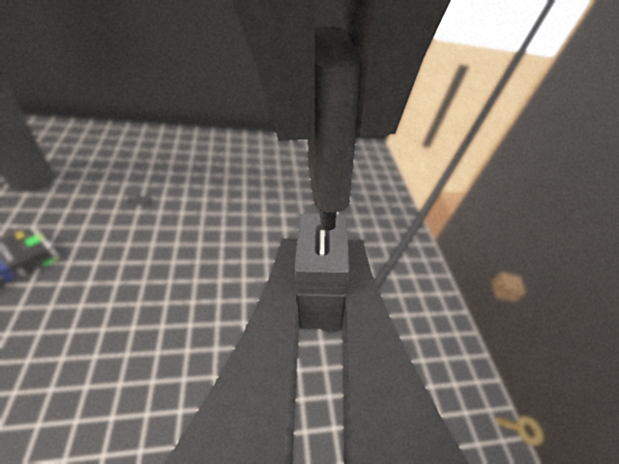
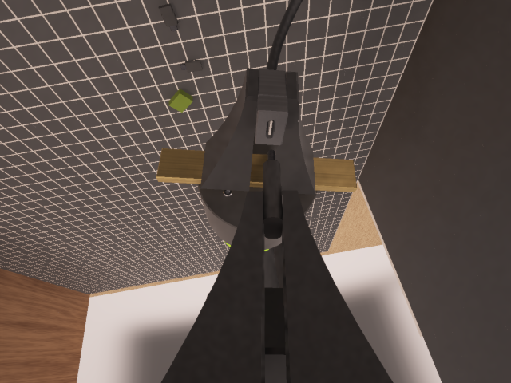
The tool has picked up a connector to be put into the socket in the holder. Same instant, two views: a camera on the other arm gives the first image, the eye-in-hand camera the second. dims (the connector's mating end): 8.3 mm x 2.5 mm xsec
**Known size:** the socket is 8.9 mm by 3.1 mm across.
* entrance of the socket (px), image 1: (322, 239)
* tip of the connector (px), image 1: (326, 214)
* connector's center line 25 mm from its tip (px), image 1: (330, 65)
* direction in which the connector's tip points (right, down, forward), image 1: [0.01, 0.68, 0.73]
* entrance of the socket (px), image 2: (270, 129)
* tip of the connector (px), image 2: (271, 157)
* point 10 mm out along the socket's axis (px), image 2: (270, 150)
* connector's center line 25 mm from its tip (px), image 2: (272, 221)
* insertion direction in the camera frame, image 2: [0.01, -0.84, 0.54]
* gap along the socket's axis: 10.0 mm
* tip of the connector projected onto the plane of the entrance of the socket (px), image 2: (271, 136)
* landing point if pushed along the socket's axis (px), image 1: (325, 251)

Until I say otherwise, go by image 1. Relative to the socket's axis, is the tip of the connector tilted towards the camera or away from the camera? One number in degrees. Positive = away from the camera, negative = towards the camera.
0.0

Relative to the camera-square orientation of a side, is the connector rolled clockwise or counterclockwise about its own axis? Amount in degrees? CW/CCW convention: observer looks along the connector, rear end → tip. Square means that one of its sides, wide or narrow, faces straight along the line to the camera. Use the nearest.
counterclockwise, 8.3 degrees

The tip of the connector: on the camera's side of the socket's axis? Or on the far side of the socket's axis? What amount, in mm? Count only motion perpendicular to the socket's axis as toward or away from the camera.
camera's side, 3.3 mm

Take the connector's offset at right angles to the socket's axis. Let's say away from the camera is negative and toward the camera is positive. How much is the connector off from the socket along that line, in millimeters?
+3.3 mm

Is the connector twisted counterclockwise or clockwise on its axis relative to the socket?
counterclockwise

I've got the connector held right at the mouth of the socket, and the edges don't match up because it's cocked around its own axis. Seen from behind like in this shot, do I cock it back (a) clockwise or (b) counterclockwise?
a
